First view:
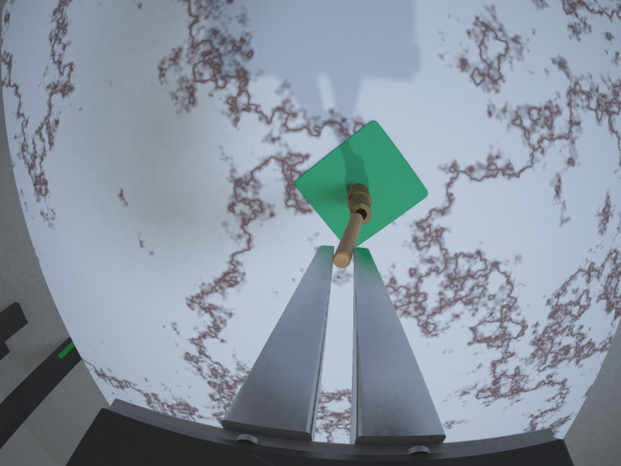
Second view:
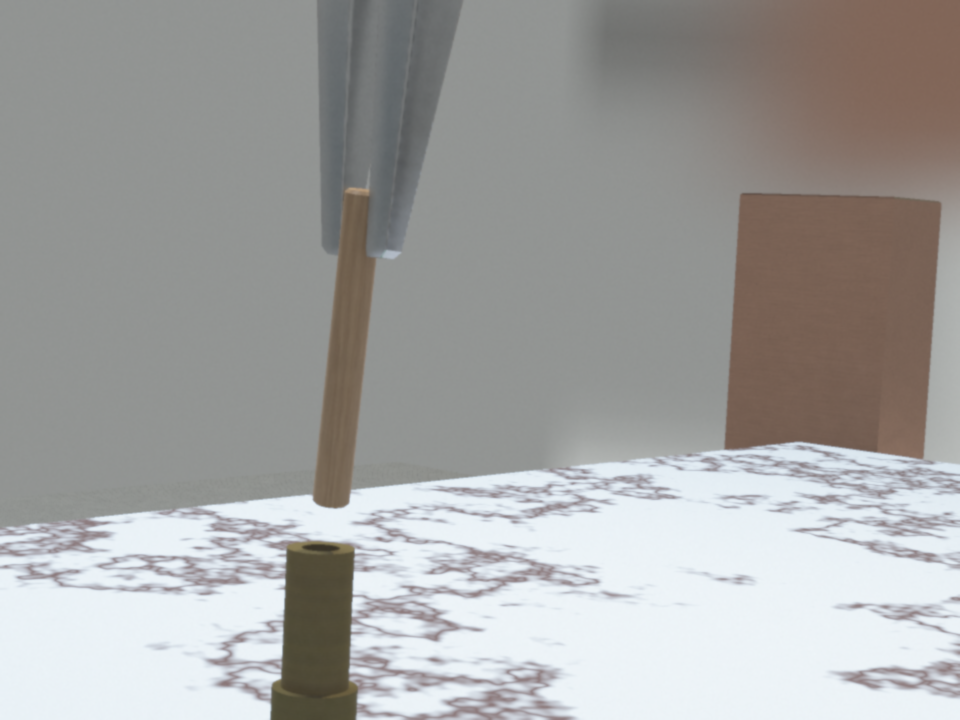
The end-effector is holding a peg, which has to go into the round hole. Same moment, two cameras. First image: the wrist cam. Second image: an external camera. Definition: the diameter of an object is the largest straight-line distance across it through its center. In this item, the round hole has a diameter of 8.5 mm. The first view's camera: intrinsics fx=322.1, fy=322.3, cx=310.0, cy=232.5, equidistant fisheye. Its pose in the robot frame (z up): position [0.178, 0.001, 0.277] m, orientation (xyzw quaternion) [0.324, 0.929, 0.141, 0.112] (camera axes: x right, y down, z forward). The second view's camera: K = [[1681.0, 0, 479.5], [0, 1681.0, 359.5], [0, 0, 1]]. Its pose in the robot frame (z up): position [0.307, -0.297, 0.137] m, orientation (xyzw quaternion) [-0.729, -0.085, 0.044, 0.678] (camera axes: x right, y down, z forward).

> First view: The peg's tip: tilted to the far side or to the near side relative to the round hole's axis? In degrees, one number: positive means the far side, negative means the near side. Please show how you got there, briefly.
Tip at [356, 218]
50 mm back along its center line: [346, 246]
If it were straight, that would be at [358, 247]
The difference has a component of 2.2 px to the near side
At about 1.85 px/mm, that's 2.2 / 1.85 = 1.2 mm
Its tail end leans asin(1.2 / 50) = 1° that way, so its tip points to the far side
So: 1
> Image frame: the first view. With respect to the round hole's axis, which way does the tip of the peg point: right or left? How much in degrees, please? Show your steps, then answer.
Tip at [356, 218]
50 mm back along its center line: [346, 246]
If it were straight, that would be at [358, 247]
The difference has a component of 11.5 px left
At about 1.99 px/mm, that's 11.5 / 1.99 = 5.8 mm
Its tail end leans asin(5.8 / 50) = 7° that way, so its tip points right
So: Right, 7 deg
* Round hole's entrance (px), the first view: [360, 214]
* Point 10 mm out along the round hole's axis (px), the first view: [361, 218]
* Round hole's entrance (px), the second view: [320, 547]
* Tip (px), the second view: [330, 504]
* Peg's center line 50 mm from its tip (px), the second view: [355, 276]
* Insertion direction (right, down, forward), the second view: [-0.05, 1.00, 0.08]
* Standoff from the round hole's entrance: 10.0 mm
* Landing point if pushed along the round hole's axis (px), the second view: [328, 550]
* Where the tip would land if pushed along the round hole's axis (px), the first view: [356, 214]
